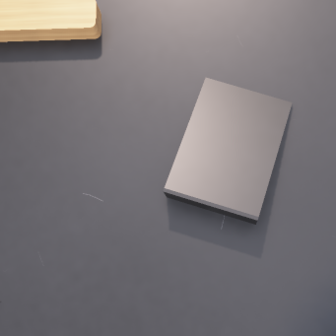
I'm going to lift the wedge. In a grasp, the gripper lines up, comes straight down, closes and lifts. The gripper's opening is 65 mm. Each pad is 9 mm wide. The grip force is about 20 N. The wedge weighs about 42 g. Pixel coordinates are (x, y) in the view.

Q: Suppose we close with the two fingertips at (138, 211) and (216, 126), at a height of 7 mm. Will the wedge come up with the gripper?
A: No.
